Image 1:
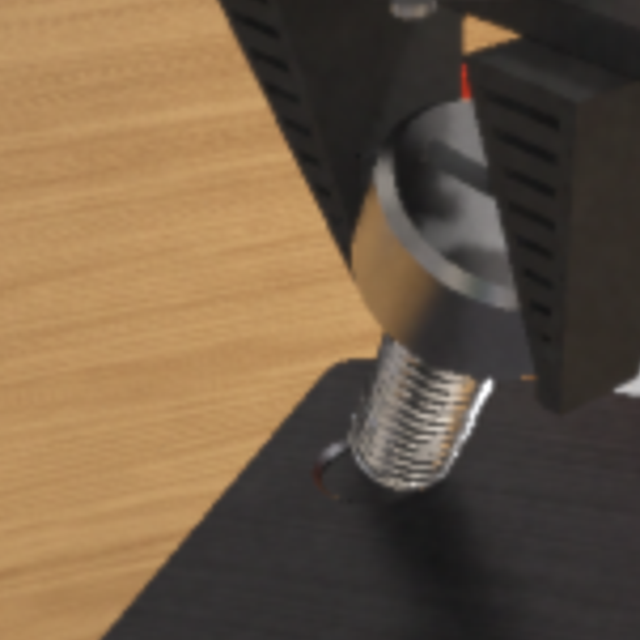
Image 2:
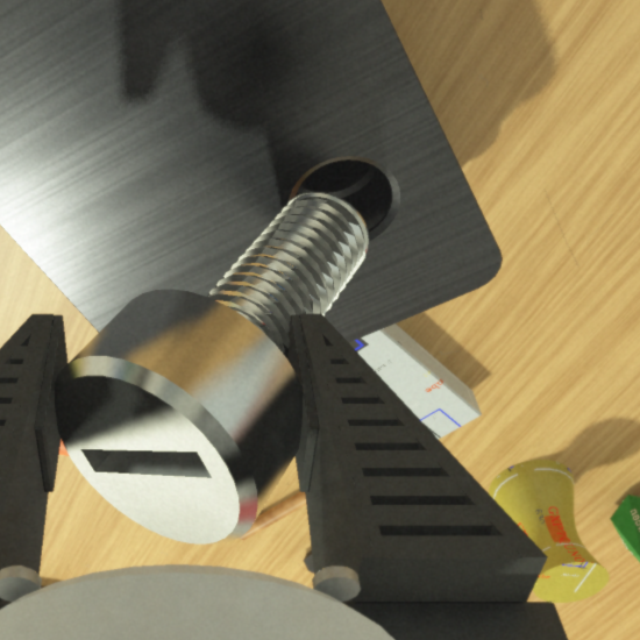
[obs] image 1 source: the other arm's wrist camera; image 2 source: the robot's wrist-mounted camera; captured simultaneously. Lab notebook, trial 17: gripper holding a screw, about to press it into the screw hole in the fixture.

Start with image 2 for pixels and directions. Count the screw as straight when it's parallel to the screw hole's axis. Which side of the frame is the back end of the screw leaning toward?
Left

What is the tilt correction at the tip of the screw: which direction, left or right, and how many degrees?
Left, 30°

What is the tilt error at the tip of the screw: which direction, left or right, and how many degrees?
Right, 30°

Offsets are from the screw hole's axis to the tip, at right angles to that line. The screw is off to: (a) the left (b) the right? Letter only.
a

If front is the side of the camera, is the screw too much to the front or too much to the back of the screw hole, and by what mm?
Too much to the back, 1.9 mm.

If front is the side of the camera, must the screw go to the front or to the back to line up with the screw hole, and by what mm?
To the front, 1.9 mm.

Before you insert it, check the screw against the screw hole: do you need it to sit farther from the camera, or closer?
Closer
